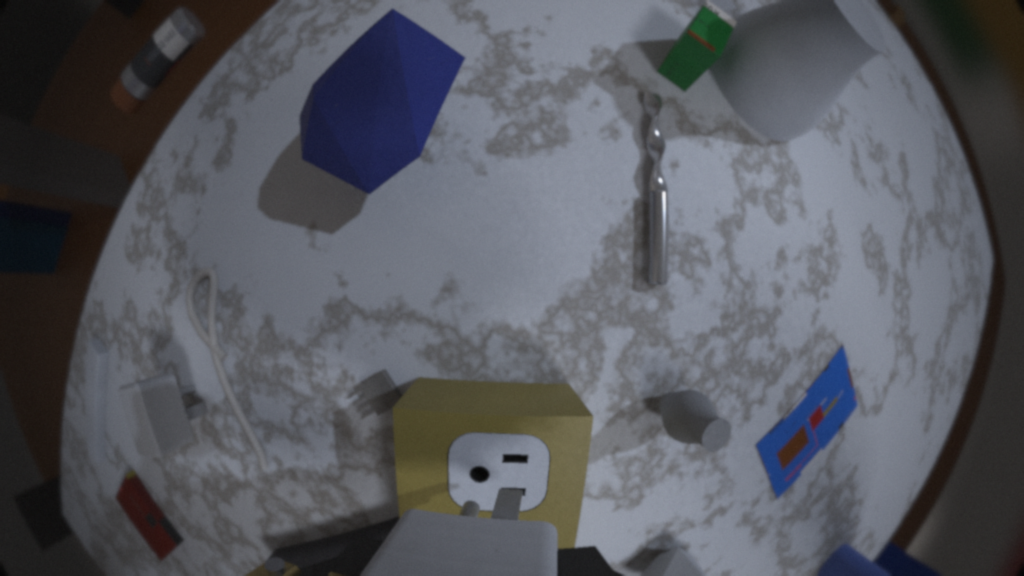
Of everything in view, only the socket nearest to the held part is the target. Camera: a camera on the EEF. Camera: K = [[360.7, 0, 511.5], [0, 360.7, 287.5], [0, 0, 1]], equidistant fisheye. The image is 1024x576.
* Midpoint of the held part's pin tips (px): (492, 507)
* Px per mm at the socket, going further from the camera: 2.6
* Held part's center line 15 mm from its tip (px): (483, 540)
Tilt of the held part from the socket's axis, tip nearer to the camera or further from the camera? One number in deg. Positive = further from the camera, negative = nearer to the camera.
0
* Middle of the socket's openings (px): (498, 475)
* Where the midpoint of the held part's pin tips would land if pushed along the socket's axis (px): (492, 479)
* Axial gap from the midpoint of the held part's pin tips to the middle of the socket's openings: 16.5 mm
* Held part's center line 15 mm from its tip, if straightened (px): (492, 541)
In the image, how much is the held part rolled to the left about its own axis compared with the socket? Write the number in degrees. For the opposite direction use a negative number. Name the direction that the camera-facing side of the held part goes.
3
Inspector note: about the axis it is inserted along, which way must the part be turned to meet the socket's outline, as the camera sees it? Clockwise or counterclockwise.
clockwise
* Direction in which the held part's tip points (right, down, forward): [0.11, 0.00, 0.99]
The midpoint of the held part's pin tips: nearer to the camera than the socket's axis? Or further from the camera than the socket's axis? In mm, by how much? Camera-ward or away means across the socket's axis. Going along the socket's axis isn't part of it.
1.6 mm further
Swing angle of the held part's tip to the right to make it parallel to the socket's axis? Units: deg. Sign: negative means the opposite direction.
-9
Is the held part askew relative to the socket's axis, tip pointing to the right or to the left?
Right
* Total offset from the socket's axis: 2.3 mm
